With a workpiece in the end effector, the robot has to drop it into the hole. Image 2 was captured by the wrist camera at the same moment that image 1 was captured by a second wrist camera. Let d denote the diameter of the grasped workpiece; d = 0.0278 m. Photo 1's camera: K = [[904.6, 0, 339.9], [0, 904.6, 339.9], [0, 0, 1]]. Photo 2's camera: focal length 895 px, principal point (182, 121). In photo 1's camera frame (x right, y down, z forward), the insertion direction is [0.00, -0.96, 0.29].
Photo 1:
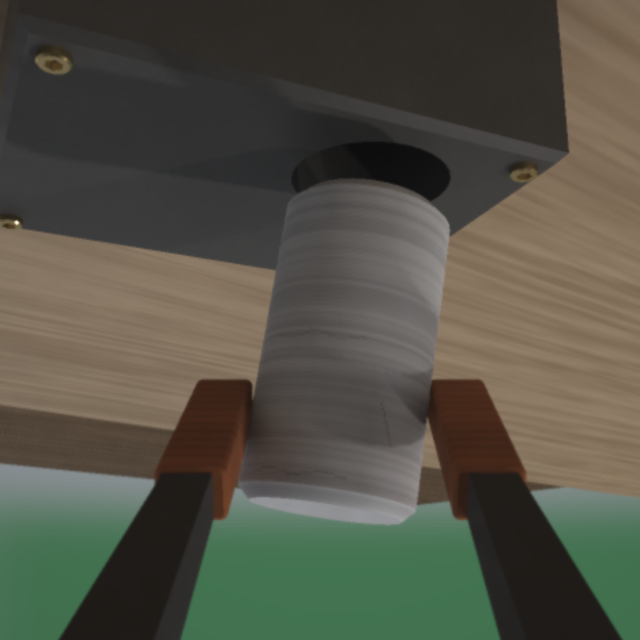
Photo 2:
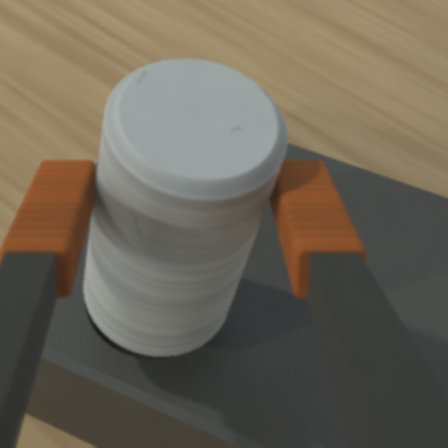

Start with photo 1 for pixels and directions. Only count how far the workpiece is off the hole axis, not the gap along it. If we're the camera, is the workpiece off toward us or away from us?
toward us
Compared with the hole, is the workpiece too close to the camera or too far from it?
Too close
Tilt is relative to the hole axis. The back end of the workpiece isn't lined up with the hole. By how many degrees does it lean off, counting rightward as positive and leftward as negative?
-8°
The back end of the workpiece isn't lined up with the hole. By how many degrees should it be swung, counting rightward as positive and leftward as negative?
+8°
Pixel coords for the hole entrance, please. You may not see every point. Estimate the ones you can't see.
(370, 181)
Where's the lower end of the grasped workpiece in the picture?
(369, 211)
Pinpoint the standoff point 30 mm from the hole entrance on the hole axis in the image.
(372, 342)
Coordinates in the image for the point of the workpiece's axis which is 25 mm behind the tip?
(348, 351)
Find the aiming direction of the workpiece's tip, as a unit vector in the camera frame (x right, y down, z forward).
[0.14, -0.95, 0.28]
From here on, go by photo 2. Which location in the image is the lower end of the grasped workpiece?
(156, 293)
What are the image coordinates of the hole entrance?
(155, 294)
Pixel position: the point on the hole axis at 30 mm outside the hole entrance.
(151, 205)
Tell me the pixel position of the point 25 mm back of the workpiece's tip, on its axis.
(174, 217)
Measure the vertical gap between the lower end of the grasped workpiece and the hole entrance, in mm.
8.1
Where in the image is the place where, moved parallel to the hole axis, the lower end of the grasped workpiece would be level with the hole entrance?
(157, 314)
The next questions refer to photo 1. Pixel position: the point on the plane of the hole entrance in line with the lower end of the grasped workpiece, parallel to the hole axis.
(369, 169)
